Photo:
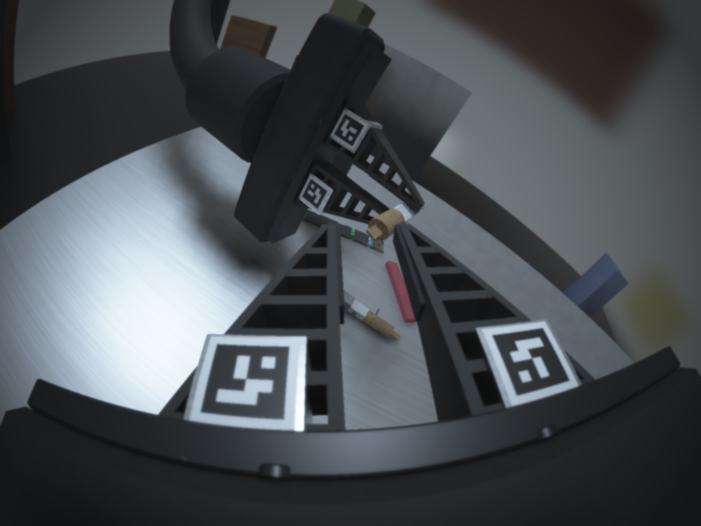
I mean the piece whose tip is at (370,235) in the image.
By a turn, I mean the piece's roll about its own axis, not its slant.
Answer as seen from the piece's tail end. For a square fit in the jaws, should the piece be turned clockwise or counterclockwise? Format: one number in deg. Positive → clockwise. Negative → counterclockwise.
12
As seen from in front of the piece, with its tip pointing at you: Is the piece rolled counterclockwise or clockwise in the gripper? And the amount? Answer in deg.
Clockwise, 12°
